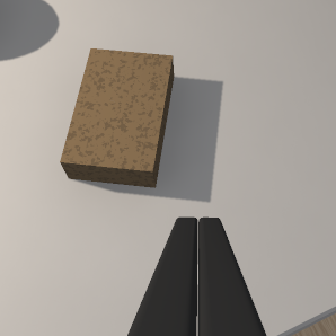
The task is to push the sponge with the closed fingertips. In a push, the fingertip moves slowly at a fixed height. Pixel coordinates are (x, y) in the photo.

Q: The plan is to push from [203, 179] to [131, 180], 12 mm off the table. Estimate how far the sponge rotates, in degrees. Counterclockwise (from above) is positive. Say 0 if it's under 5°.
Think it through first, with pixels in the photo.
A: In the photo, it goes mostly left.
The center of mass is at [122, 115].
The push's line passes below the center of mass.
Pushing left, below the center of mass, turns it clockwise.
Answer: -16
